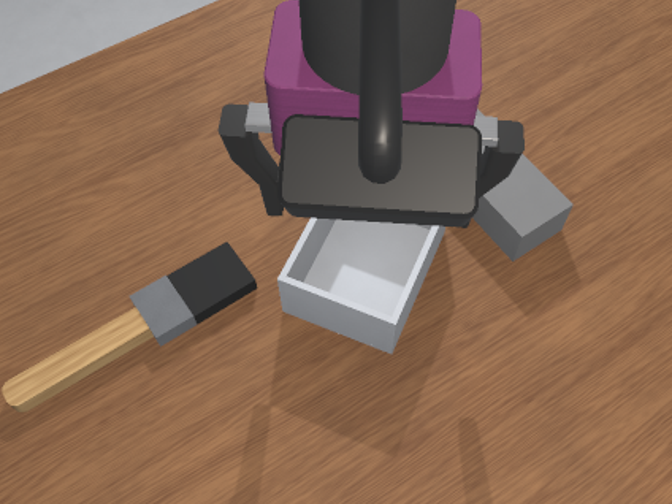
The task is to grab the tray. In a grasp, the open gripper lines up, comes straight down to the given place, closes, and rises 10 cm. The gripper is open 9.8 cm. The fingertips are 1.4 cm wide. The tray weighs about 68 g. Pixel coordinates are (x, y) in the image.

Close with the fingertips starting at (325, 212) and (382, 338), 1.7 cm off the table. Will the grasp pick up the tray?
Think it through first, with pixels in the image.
Way in: a finger hits the tray at (391, 317).
Answer: No
